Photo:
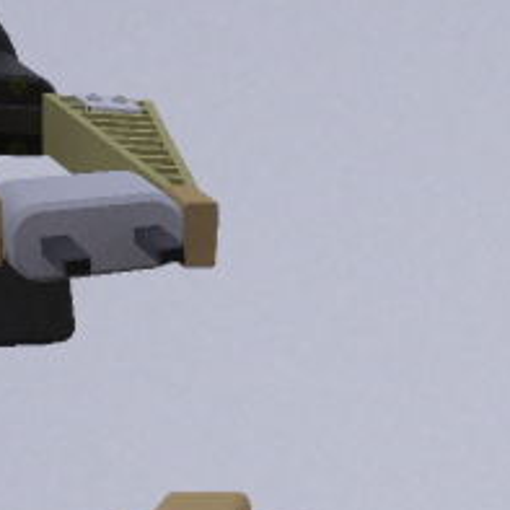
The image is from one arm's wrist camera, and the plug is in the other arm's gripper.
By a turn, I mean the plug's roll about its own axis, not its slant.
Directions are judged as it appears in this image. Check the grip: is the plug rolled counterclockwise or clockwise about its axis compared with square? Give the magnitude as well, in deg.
counterclockwise, 6.8°
